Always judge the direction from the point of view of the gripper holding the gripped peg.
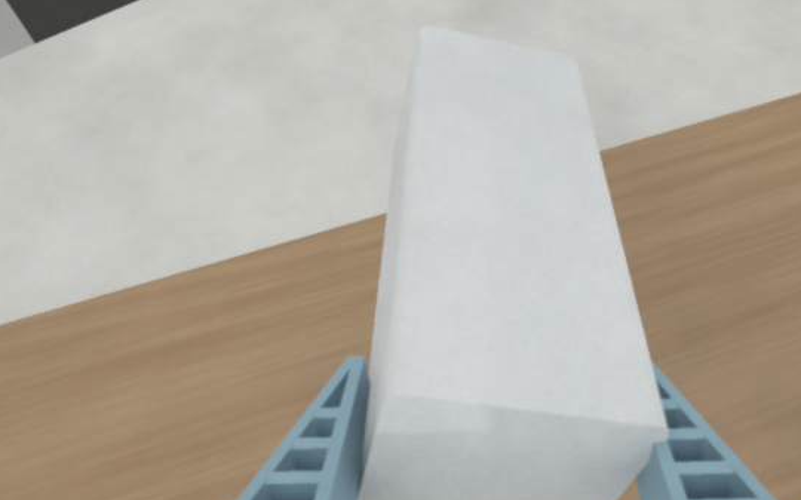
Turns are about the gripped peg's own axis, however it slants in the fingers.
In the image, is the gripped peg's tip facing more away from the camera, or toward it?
Away

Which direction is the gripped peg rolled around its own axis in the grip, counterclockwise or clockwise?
Clockwise

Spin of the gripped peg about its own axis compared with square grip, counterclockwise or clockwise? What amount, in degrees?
Clockwise, 15.9 degrees
